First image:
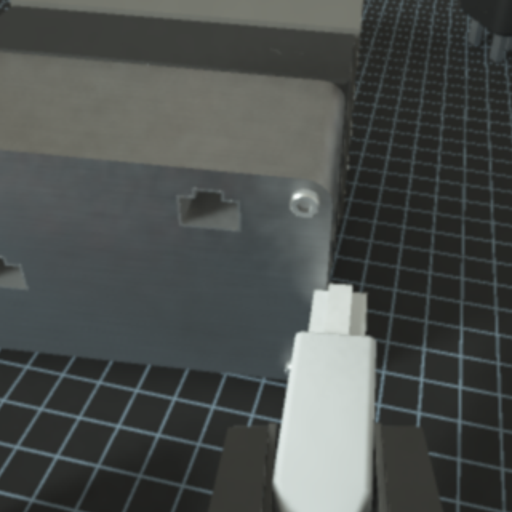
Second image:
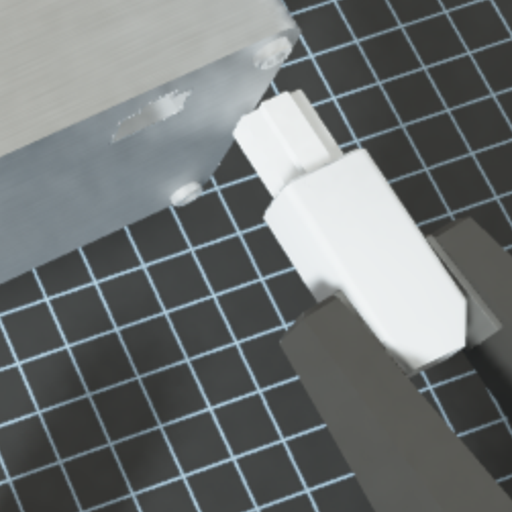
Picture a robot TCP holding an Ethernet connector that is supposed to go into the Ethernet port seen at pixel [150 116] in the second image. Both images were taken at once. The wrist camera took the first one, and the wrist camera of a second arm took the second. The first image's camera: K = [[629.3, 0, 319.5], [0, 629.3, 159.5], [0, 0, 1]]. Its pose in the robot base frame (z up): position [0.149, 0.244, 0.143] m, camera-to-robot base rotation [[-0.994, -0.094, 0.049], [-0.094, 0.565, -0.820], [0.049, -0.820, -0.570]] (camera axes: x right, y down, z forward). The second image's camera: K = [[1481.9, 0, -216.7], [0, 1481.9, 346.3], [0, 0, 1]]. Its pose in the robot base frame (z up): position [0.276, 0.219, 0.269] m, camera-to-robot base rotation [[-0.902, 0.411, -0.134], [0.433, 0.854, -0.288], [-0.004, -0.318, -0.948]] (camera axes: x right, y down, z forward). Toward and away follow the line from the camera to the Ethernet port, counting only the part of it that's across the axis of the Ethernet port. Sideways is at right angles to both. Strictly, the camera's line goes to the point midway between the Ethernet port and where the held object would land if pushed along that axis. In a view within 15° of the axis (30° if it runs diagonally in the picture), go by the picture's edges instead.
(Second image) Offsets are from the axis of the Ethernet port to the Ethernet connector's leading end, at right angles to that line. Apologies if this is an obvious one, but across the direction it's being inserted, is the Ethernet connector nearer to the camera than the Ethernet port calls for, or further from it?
further
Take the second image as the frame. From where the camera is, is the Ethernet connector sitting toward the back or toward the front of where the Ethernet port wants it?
back
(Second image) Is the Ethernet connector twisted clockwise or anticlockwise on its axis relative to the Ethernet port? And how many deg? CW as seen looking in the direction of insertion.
3.2° anticlockwise
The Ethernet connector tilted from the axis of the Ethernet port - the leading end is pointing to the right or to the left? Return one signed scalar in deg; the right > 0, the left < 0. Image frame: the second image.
0.0
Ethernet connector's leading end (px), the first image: [340, 301]
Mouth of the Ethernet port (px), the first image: [209, 213]
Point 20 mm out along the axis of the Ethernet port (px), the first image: [182, 283]
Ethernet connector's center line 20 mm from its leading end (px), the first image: [333, 376]
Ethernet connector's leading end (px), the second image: [265, 110]
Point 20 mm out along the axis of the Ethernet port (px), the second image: [216, 221]
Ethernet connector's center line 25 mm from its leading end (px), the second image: [343, 229]
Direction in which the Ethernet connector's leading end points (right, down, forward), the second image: [-0.43, -0.85, 0.29]
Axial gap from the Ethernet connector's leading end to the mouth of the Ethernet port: 0.1 mm
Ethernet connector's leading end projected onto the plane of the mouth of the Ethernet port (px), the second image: [265, 110]
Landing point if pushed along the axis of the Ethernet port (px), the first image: [340, 301]
